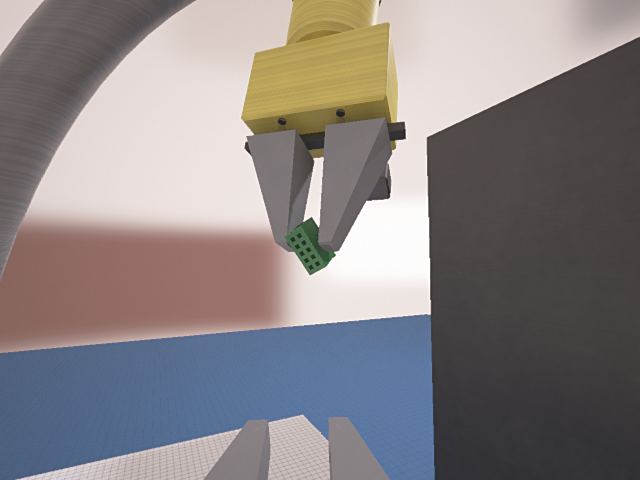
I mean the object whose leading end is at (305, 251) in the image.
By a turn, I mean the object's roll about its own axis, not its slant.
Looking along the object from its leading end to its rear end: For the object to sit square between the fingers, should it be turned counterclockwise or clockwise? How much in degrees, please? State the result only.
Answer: Clockwise, 28°

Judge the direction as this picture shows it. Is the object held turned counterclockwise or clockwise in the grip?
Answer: Counterclockwise

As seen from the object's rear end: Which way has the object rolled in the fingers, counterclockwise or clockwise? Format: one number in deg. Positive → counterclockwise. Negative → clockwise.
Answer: -28

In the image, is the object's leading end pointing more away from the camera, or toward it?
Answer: Toward
